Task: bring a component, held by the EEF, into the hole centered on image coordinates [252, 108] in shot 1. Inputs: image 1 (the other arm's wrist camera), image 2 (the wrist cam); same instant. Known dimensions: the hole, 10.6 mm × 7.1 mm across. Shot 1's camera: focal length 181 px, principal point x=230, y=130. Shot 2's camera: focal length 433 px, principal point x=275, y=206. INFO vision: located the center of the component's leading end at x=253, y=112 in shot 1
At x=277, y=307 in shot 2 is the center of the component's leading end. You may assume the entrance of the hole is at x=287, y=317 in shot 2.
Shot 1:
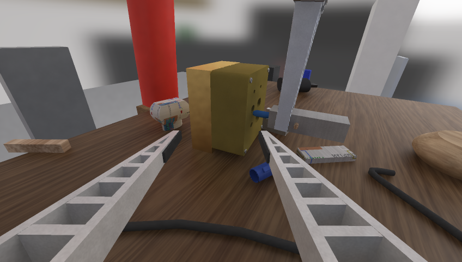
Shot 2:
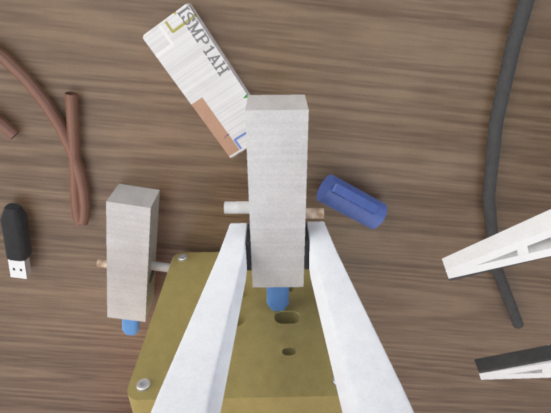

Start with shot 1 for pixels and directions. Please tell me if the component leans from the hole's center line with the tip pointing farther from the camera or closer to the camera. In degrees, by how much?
1° farther

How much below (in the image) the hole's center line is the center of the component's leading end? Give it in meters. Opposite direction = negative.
0.0039

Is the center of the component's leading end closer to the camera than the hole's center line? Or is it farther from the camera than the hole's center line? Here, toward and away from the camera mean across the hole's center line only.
Farther

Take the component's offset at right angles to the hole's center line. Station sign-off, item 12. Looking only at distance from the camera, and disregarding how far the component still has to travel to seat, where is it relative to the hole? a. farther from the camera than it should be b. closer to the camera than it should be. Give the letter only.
a

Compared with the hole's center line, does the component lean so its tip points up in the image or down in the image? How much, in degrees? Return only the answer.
0°

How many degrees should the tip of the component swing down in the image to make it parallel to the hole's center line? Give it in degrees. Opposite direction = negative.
0
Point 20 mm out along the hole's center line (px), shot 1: x=271, y=112
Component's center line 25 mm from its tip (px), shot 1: x=276, y=116
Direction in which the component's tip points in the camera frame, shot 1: [-0.91, -0.21, 0.35]
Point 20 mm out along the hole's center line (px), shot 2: x=286, y=278
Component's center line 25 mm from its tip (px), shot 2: x=277, y=260
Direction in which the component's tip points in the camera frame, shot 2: [0.01, 0.88, 0.48]
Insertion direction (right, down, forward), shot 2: [0.02, 0.88, 0.48]
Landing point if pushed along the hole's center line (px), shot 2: x=277, y=308
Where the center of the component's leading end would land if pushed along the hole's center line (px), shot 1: x=253, y=112

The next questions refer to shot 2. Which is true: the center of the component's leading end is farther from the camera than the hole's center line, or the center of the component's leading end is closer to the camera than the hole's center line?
Farther
